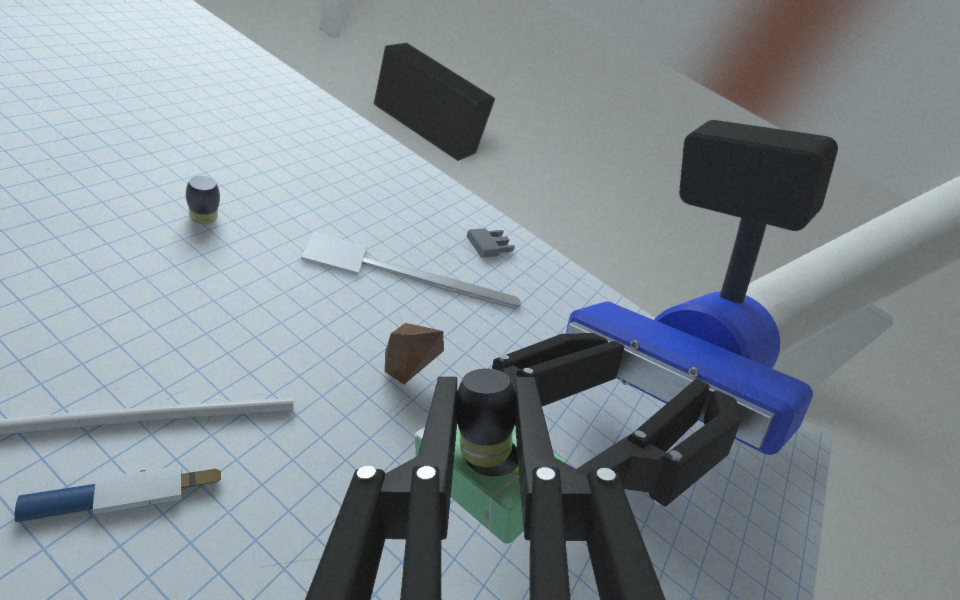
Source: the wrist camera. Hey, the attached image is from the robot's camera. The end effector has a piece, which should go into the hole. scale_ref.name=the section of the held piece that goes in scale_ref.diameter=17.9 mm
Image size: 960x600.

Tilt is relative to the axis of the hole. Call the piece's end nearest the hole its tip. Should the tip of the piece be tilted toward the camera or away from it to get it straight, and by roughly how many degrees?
Away from the camera, 6°
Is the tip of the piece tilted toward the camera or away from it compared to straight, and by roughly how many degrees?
Toward the camera, 6°
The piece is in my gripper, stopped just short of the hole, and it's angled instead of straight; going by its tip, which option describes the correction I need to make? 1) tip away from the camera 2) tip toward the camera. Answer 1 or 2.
1
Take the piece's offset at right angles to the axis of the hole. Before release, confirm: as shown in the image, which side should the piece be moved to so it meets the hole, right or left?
Right
